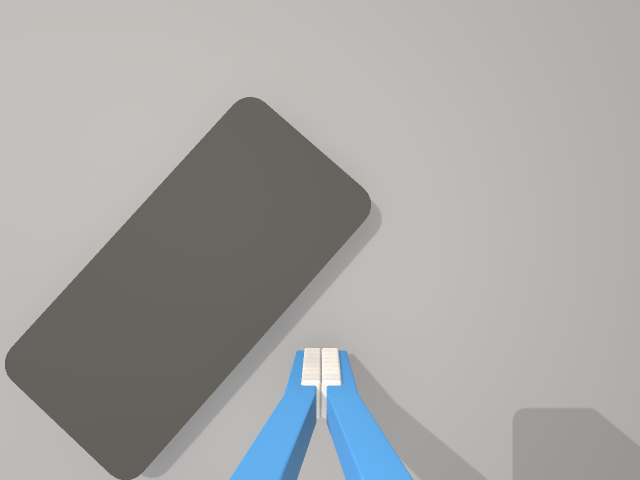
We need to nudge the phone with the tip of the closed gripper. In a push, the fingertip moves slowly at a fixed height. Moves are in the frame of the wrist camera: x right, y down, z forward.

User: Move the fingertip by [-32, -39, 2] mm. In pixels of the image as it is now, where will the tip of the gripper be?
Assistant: [245, 269]

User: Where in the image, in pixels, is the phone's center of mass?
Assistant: [194, 282]

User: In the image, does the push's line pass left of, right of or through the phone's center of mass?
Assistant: Right of it

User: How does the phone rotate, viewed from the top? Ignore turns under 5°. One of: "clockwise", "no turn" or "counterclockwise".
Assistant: counterclockwise

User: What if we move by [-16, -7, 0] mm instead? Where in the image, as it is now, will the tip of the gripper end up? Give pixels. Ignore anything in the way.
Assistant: [283, 347]
